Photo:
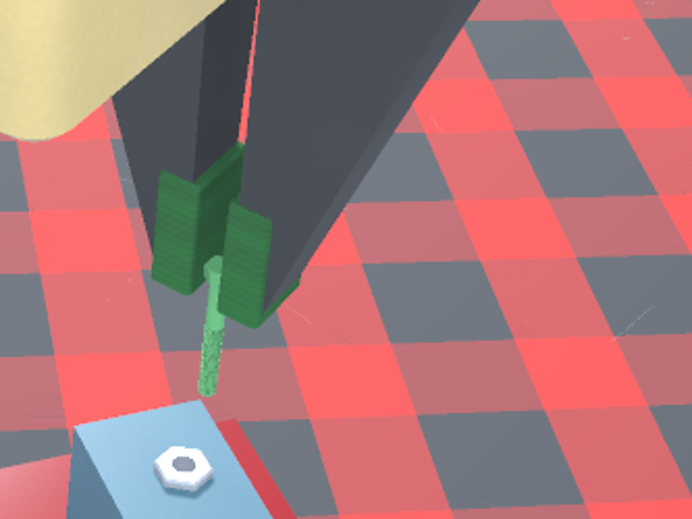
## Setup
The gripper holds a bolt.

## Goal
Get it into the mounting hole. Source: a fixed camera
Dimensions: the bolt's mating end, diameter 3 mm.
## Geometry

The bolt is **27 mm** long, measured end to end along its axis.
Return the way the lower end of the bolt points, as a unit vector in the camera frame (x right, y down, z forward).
[-0.03, 0.67, 0.74]
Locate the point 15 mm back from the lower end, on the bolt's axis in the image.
(214, 322)
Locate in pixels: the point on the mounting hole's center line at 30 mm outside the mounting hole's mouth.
(203, 324)
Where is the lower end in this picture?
(206, 390)
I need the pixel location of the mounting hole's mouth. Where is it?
(183, 464)
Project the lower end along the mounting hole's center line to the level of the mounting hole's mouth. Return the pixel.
(198, 449)
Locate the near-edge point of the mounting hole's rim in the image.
(182, 472)
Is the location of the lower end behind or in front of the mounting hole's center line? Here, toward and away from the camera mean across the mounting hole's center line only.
behind
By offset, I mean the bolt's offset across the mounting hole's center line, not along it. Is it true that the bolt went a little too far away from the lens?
Yes
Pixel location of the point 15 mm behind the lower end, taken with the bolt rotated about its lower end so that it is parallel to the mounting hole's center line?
(217, 319)
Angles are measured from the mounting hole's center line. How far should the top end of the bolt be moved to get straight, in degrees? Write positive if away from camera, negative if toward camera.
+3°
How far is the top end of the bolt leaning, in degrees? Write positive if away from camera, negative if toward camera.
-3°
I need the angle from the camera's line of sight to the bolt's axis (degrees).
45
